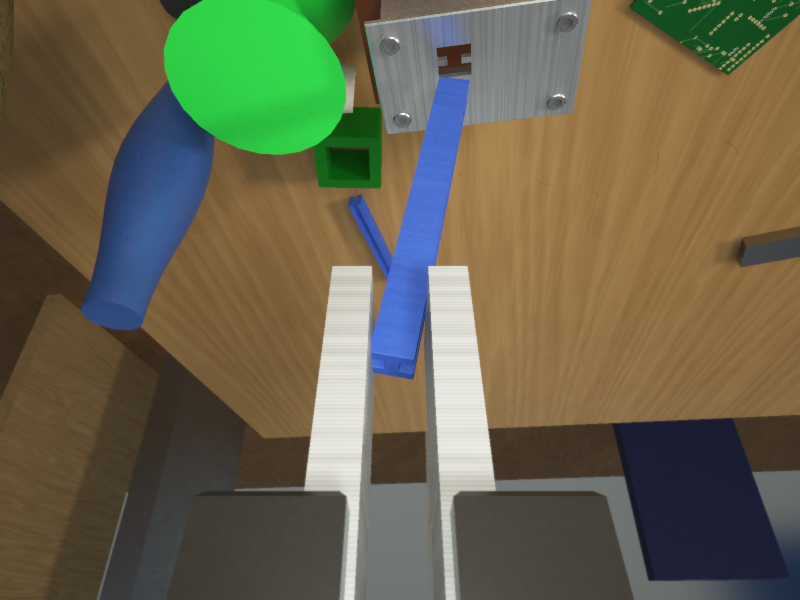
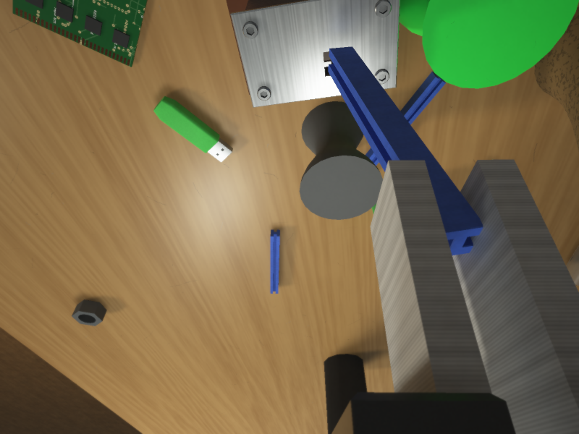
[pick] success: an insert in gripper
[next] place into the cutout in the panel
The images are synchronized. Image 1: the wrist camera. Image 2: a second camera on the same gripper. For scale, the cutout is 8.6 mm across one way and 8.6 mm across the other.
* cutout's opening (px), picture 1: (454, 61)
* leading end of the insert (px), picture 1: (453, 91)
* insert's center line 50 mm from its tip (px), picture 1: (421, 235)
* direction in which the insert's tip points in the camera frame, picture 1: [0.19, -0.81, 0.56]
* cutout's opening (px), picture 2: (336, 62)
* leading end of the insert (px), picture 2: (339, 58)
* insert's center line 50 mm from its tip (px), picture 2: (396, 147)
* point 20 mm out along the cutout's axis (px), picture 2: (341, 88)
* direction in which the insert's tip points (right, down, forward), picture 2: [-0.18, -0.71, 0.69]
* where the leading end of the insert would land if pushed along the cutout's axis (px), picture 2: (338, 51)
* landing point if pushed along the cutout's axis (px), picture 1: (451, 75)

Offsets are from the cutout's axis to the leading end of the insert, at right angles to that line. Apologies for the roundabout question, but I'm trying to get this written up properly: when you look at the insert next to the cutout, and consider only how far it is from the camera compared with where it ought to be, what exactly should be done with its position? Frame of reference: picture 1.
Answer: Move it closer to the camera

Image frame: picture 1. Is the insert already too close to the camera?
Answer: No

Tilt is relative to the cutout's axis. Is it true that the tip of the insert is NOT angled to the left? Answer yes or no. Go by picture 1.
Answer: yes

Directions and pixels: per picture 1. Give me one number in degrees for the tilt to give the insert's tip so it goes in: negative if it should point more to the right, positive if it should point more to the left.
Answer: +10°

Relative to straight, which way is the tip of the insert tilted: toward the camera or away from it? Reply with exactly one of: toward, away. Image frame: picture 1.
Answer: away

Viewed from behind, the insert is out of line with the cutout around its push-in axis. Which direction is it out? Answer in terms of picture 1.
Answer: Clockwise

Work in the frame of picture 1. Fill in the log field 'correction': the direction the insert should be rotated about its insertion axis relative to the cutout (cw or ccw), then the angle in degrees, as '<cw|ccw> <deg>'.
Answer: ccw 8

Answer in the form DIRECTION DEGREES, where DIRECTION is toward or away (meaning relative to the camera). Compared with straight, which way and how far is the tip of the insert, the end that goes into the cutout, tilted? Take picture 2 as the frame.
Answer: toward 5

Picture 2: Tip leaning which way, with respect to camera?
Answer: Toward the camera.

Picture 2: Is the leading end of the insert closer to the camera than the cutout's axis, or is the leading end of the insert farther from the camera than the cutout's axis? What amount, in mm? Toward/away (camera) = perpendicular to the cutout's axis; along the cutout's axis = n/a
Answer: closer, 3.7 mm

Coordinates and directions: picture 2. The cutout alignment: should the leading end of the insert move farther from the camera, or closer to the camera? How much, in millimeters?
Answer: farther, 3.7 mm
